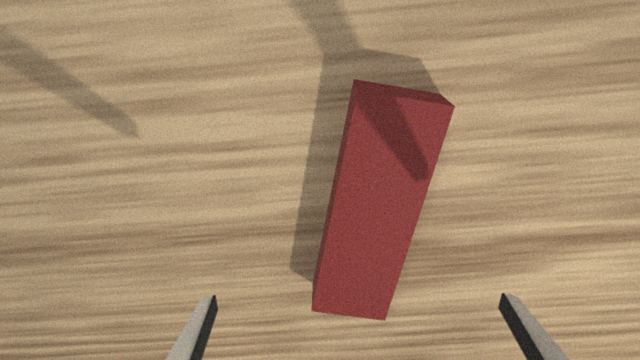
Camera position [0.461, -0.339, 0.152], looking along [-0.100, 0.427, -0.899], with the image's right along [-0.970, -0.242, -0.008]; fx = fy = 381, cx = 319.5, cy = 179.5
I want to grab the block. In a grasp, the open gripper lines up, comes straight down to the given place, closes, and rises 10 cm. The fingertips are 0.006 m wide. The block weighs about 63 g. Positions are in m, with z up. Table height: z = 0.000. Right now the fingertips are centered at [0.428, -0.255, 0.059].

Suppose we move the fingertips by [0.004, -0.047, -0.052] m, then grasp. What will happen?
It's held firmly, and lifts cleanly.

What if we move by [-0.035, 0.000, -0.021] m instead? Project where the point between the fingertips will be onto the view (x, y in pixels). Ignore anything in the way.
[440, 277]

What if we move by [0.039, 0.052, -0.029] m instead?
[233, 324]
